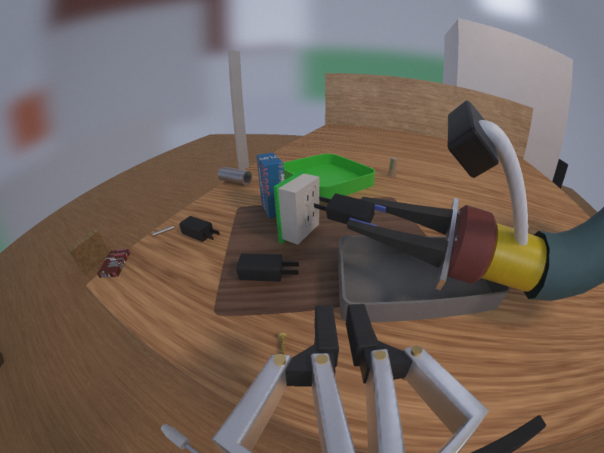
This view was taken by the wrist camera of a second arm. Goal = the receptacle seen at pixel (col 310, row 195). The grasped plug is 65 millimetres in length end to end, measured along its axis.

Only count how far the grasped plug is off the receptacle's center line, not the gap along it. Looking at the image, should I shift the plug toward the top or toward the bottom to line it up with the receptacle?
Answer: Shift it toward the top of the image.
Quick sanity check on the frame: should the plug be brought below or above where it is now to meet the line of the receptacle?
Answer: Above
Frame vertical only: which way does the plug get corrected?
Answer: Toward the top
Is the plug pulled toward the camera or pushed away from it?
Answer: pulled
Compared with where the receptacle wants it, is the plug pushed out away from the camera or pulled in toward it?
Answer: Pulled in
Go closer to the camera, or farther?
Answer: Farther.
